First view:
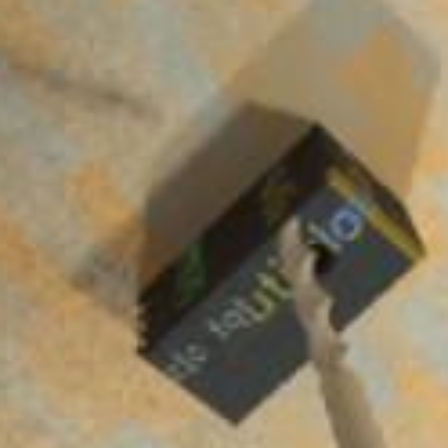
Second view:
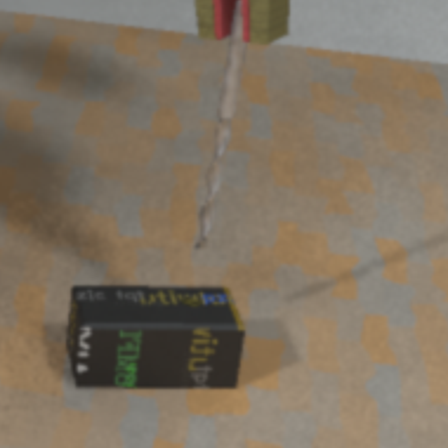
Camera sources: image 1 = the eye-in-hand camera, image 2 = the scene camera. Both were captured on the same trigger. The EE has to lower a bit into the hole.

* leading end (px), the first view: (288, 230)
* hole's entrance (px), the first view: (316, 259)
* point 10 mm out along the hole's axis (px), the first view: (324, 290)
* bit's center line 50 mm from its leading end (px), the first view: (358, 437)
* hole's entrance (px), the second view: (191, 300)
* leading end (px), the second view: (201, 246)
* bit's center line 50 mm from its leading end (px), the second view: (231, 82)
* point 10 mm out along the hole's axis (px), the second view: (195, 269)
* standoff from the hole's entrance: 10.8 mm
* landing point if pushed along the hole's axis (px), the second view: (197, 280)
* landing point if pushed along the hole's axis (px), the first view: (281, 198)

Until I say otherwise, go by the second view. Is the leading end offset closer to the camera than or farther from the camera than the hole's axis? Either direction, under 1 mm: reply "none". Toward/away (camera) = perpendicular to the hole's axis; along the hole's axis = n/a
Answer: farther

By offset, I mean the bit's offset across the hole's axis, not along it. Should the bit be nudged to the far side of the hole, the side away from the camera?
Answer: No

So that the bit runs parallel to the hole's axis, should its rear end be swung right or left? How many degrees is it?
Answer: left, 2°

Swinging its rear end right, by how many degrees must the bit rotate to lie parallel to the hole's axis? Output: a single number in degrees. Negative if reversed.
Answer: -2
